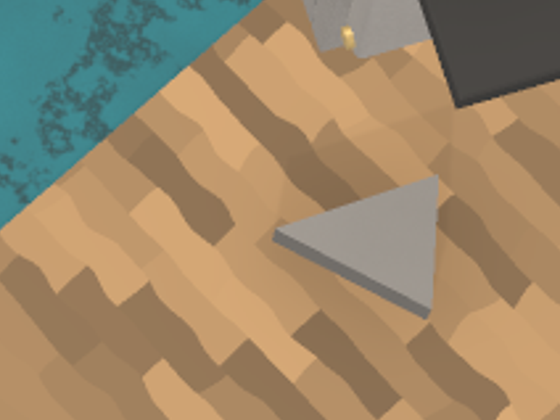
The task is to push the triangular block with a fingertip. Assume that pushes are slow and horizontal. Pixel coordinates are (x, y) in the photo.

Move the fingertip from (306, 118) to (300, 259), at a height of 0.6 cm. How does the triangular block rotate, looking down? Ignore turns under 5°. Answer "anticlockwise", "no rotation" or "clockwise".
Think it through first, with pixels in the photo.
In the photo, it goes mostly down.
The center of mass is at (379, 243).
The push's line passes left of the center of mass.
Pushing down, left of the center of mass, turns it counterclockwise.
Answer: anticlockwise
